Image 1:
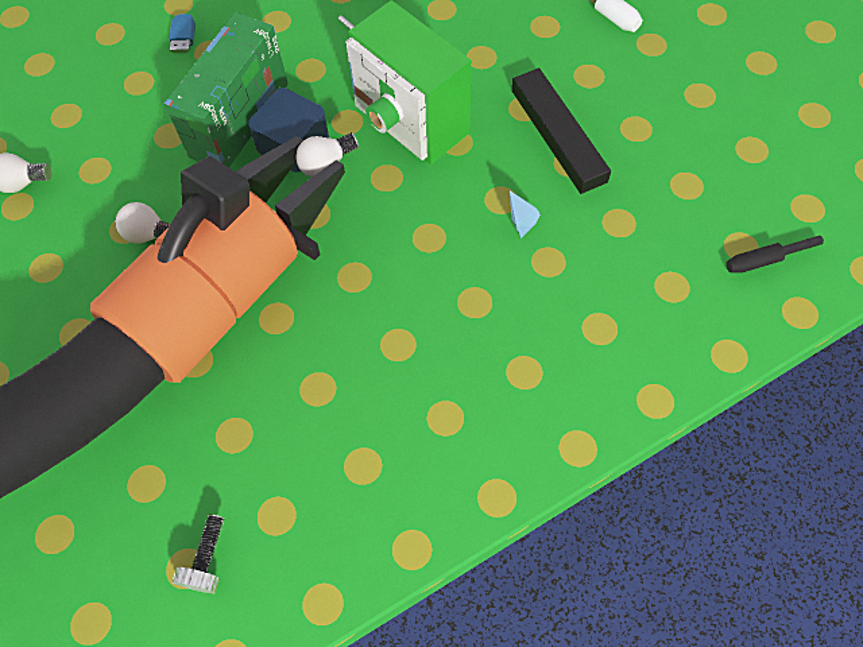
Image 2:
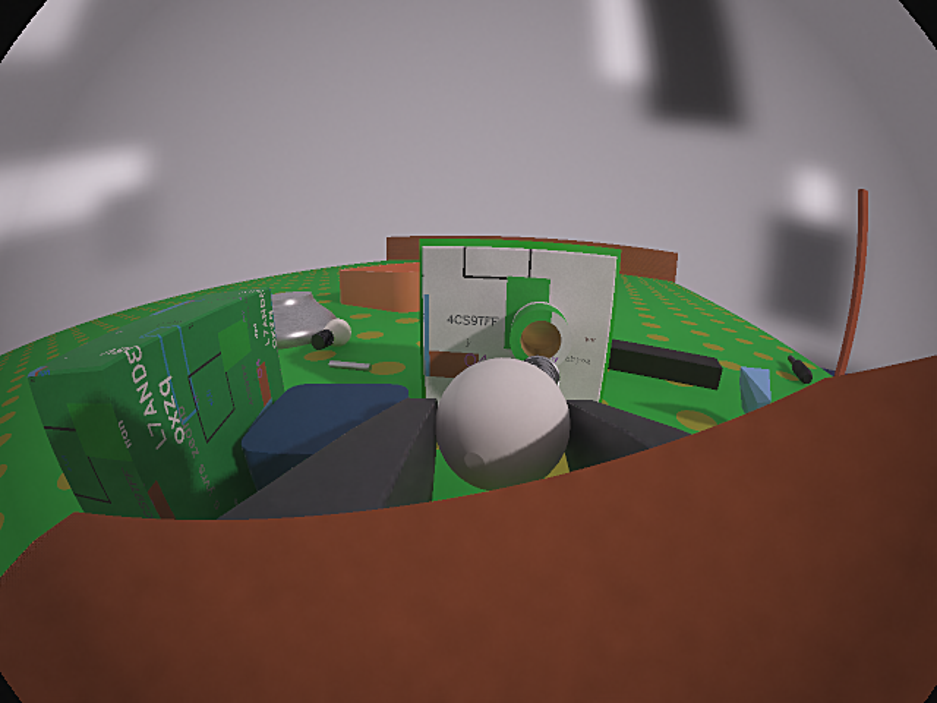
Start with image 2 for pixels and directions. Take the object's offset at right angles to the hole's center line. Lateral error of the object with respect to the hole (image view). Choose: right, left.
Left
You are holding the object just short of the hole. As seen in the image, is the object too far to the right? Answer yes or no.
No
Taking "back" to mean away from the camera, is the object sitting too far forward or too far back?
too far back
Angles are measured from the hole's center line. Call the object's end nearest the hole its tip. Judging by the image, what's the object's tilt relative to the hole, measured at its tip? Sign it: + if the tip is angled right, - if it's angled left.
17°
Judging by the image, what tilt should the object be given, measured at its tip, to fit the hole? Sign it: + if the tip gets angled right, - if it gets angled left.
-17°
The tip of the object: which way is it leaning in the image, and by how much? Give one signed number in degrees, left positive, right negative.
-17°
